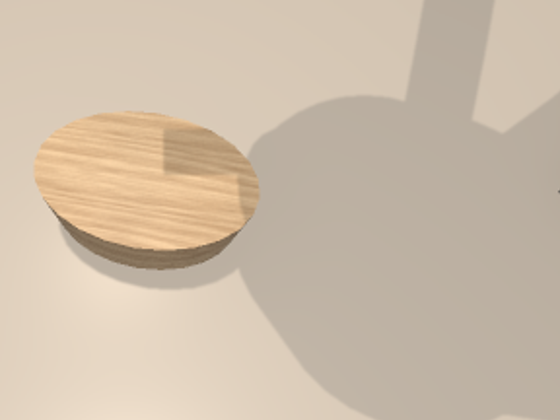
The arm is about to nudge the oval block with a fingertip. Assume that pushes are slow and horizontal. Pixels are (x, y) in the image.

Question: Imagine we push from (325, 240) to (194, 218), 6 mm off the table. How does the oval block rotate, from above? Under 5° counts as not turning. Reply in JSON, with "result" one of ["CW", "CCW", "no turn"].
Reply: {"result": "no turn"}
